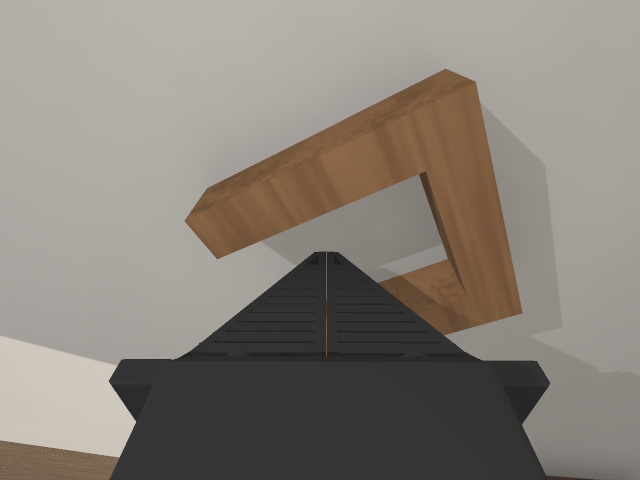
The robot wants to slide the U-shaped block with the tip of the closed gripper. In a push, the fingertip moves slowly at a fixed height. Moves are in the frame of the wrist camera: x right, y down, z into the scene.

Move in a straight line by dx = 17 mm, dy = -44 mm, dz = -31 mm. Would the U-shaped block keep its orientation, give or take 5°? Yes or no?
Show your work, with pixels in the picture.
The push goes from (326, 265) to (395, 104).
In the picture, it goes mostly up.
The center of mass is at (387, 243).
The push's line passes left of the center of mass.
Pushing up, left of the center of mass, turns it clockwise.
Answer: No

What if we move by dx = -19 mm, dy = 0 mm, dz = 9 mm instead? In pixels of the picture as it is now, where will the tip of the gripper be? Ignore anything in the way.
(275, 263)
